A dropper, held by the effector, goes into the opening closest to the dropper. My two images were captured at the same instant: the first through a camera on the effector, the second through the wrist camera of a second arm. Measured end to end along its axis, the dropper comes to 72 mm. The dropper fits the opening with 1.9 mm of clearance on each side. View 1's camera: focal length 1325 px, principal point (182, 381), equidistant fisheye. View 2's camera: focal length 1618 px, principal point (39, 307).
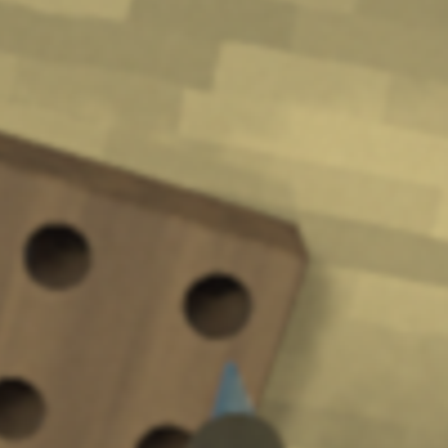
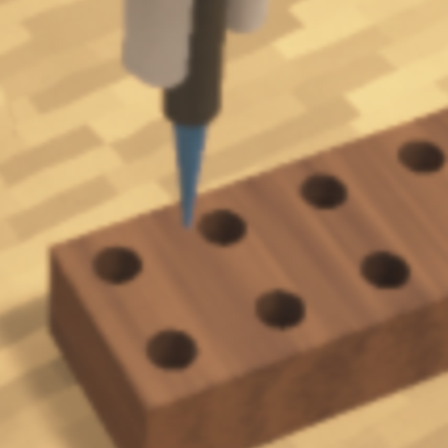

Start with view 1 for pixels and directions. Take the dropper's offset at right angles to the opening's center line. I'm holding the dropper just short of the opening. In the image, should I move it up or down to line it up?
down

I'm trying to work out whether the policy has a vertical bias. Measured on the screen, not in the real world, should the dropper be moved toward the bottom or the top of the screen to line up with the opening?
Bottom

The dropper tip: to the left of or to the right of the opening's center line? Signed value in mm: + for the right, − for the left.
1.4

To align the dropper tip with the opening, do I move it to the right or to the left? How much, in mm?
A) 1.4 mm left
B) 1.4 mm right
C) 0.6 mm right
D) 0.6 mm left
A
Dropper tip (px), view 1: (230, 367)
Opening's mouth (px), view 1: (217, 306)
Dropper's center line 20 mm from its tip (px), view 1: (234, 427)
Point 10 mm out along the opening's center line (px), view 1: (217, 323)
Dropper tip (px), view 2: (186, 225)
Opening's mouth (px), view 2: (171, 350)
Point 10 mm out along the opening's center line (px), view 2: (174, 318)
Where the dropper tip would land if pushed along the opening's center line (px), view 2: (175, 360)
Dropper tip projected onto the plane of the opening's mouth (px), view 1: (226, 290)

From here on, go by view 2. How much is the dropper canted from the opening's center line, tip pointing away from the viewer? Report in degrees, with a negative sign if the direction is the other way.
-1.1
